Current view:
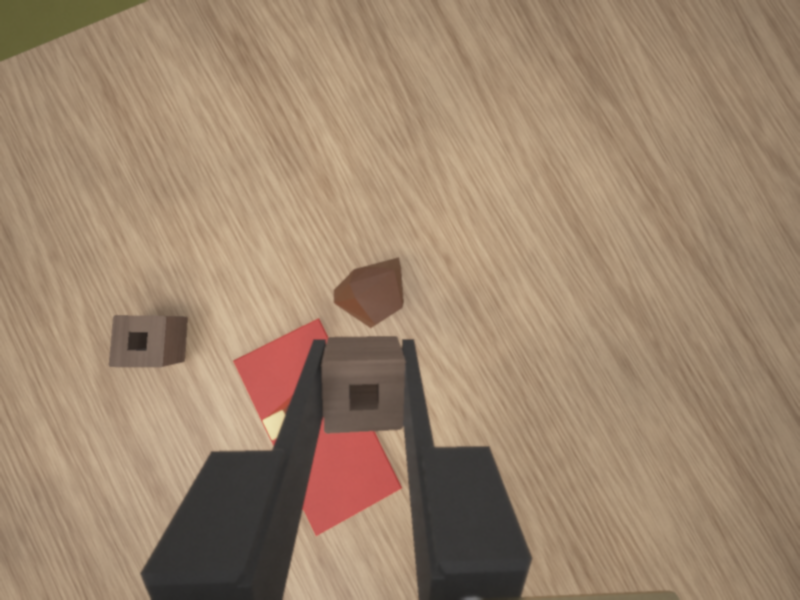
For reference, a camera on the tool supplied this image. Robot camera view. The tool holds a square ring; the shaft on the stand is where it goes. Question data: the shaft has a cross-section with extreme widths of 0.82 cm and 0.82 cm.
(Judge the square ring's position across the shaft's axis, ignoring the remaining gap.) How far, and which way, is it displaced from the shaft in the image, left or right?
33 mm right

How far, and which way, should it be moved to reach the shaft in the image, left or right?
33 mm left

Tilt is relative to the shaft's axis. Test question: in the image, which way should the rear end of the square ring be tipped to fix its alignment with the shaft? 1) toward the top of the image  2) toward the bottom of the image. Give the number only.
1

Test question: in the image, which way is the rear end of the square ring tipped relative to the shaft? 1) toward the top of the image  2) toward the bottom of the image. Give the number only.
2

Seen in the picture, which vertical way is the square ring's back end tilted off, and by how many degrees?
Down, 20°

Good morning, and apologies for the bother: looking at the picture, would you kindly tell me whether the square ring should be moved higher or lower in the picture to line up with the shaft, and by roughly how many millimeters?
Lower, by 23 mm

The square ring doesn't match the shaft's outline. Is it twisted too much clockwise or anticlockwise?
clockwise

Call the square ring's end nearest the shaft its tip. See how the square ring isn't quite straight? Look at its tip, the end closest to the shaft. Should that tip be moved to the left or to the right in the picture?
Right

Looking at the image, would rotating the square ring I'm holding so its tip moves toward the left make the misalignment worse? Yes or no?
Yes

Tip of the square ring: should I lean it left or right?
Right.
